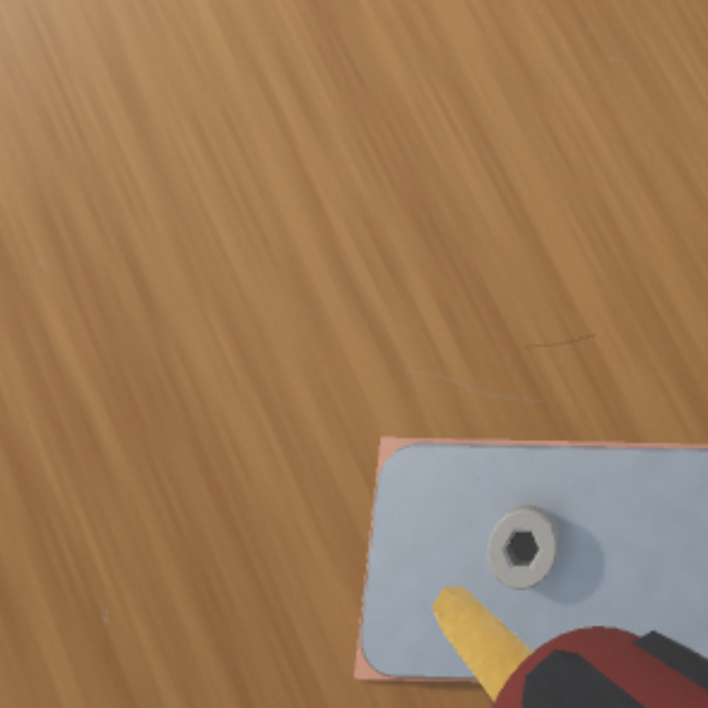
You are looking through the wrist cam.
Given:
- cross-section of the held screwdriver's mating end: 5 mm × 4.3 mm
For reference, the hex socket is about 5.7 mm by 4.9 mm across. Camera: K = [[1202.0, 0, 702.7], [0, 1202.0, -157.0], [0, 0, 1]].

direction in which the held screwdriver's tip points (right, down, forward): [-0.30, 0.41, 0.86]
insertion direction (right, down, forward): [-0.02, 0.39, 0.92]
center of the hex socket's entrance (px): [522, 549]
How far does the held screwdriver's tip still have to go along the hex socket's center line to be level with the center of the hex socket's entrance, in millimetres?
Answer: Hard to tell from nearly end-on: probably 51 to 76 mm. A side view would settle it.
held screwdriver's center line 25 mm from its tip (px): [478, 637]
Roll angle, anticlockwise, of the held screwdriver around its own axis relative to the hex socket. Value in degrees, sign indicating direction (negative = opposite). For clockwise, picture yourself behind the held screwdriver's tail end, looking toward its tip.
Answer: 0
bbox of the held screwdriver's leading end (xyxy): [432, 586, 470, 626]
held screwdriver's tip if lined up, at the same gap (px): [469, 621]
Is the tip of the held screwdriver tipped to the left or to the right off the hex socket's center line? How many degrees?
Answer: left, 16°
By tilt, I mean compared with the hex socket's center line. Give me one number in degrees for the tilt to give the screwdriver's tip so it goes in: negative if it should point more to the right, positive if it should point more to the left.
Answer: -16°
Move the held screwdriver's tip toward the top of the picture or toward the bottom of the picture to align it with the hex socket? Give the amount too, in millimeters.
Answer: down, 1.6 mm
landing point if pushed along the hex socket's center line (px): [509, 539]
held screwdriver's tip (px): [451, 606]
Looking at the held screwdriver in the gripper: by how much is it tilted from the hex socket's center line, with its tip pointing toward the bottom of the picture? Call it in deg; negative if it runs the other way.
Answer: +3
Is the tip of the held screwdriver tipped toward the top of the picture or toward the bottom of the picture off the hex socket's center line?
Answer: down
